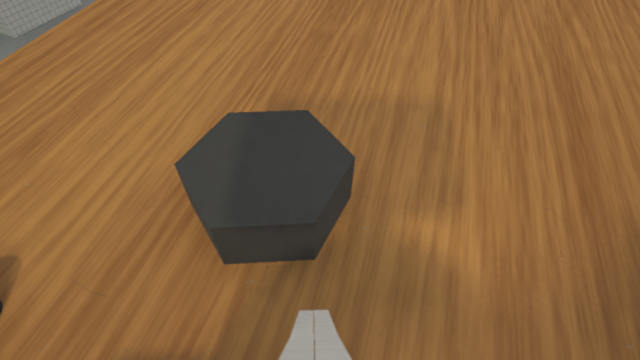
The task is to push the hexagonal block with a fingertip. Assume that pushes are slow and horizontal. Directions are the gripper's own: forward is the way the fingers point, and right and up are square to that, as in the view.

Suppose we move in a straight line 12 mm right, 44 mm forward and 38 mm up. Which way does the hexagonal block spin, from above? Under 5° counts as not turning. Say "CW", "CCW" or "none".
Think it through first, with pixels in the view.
The push goes from [314, 329] to [342, 171].
In the view, it goes mostly up.
The center of mass is at [268, 181].
The push's line passes right of the center of mass.
Pushing up, right of the center of mass, turns it counterclockwise.
Answer: CCW
